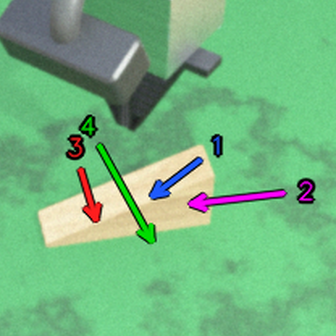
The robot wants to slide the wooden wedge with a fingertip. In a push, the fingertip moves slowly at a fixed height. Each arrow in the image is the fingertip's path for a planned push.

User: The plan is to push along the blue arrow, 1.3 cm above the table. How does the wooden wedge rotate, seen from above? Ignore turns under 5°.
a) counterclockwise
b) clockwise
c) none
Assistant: b
